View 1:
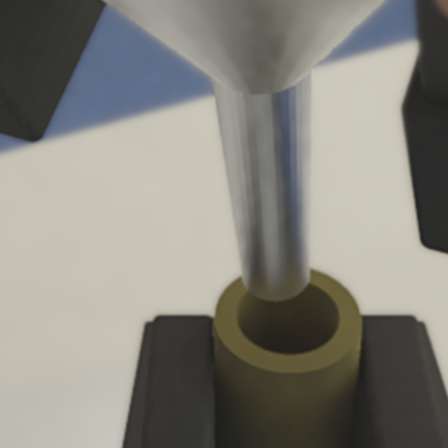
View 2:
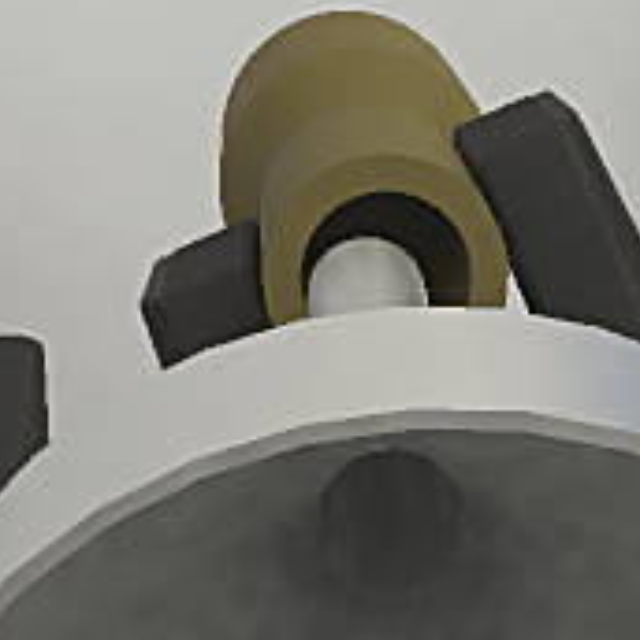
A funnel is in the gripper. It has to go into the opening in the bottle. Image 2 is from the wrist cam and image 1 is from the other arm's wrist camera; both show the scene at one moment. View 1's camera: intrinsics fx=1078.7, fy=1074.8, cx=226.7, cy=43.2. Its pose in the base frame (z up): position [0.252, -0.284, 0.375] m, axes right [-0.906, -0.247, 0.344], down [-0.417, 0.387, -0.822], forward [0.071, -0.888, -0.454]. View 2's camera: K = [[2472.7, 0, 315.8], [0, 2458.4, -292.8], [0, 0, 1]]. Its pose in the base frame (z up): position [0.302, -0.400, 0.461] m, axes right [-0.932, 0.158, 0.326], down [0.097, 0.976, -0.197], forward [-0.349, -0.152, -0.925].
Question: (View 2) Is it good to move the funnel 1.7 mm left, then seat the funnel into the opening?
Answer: Not yet. That move goes the wrong way. Swing the funnel's rear end 10° toward the top of the picture, pivoting on its tip. Shift the funnel 1.7 mm right. Then guide it straight in.
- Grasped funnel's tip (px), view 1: [275, 272]
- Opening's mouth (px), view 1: [287, 315]
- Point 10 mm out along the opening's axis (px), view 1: [290, 251]
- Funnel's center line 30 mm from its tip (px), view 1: [261, 80]
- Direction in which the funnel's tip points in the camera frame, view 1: [0.07, 0.76, 0.65]
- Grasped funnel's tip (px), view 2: [366, 293]
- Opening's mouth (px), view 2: [386, 276]
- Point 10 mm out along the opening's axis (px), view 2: [394, 308]
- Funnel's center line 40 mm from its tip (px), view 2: [398, 586]
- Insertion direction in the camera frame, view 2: [-0.03, 0.02, 1.00]
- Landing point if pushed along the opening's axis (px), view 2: [361, 275]
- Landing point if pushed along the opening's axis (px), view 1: [274, 310]
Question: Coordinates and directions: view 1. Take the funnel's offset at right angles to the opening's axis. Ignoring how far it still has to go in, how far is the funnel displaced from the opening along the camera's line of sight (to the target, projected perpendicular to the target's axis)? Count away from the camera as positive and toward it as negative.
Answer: +0.7 mm
